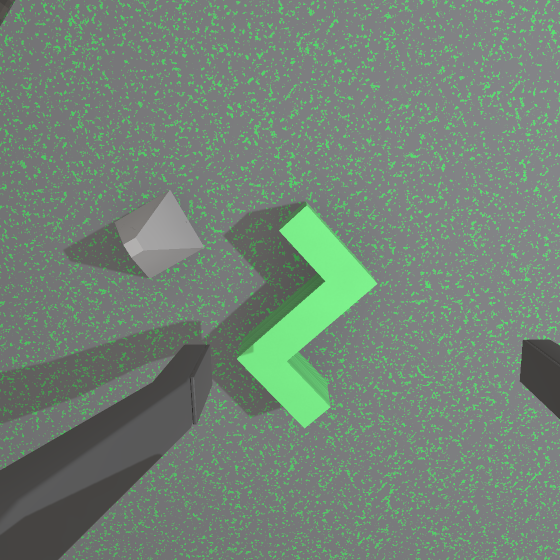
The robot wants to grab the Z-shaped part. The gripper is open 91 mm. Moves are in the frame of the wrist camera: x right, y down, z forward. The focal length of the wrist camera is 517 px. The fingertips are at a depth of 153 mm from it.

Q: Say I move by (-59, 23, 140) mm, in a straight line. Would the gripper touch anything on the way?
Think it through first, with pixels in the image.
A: Path of the gripper's tip: (364, 362) to (219, 363)
Height above the table: 130 mm to 0 mm
After 139 mm, a finger hits the Z-shaped part at (313, 389).
Answer: Yes.

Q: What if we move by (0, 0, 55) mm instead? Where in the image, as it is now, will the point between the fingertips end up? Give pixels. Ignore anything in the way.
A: (342, 340)

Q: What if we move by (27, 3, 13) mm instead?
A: (442, 365)

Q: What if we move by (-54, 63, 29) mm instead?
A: (197, 529)
